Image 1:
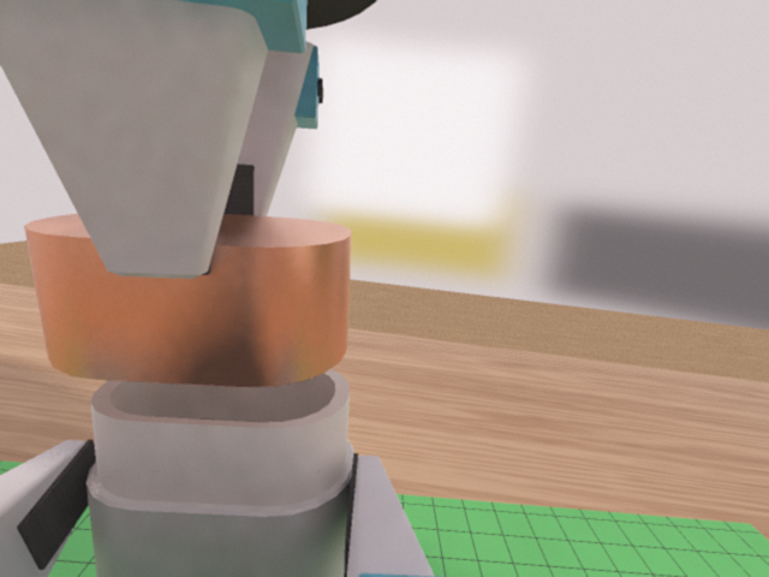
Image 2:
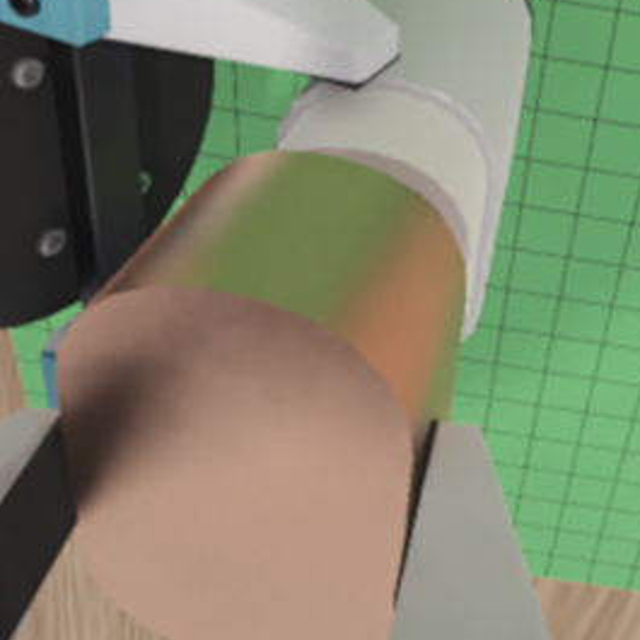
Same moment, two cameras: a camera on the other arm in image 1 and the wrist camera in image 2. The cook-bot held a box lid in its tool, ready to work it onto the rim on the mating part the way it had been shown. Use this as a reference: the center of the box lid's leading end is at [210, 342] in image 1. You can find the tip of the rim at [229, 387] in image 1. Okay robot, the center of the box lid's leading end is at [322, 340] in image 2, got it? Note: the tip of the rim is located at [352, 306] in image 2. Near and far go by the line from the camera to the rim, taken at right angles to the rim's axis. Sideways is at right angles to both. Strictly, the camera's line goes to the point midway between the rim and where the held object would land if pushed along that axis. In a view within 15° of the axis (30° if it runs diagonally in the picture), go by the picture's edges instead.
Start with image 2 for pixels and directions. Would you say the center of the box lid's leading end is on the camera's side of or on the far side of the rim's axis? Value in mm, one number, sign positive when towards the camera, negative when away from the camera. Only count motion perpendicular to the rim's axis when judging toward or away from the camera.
+3.0

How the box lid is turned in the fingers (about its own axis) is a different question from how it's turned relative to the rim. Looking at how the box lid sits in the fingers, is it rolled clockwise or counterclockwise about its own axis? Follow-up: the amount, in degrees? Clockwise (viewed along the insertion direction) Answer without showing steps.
7° clockwise

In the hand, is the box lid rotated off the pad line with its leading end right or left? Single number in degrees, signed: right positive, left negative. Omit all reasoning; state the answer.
+6

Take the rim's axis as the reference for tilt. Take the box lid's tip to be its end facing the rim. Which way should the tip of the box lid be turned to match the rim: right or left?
Left

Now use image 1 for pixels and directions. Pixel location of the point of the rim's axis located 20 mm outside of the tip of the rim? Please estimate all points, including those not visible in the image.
[227, 302]

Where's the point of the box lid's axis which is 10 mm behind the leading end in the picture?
[208, 298]

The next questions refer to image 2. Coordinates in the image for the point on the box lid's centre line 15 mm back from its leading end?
[276, 427]

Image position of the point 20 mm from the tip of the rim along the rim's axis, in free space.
[309, 410]

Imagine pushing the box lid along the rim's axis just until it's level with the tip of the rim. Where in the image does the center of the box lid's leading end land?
[345, 287]

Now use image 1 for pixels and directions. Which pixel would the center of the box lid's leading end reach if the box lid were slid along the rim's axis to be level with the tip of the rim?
[212, 388]

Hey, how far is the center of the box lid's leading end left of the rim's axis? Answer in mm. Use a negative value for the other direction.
+3.6

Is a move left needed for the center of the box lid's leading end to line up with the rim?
No

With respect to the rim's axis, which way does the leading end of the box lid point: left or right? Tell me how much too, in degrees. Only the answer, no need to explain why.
1° right
